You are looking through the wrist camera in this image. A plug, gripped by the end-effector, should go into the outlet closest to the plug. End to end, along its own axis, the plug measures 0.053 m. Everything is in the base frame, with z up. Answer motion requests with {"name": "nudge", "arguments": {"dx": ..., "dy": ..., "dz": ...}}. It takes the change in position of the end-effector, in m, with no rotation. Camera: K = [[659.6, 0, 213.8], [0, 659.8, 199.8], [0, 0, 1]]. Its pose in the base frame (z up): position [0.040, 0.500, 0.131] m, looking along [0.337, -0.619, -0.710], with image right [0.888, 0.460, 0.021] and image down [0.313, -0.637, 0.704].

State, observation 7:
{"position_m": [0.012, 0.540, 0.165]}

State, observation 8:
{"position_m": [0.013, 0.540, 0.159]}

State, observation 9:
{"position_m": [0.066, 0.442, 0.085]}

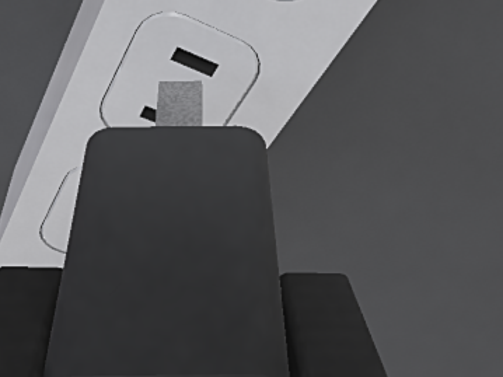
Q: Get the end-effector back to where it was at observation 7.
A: {"name": "nudge", "arguments": {"dx": -0.054, "dy": 0.098, "dz": 0.080}}
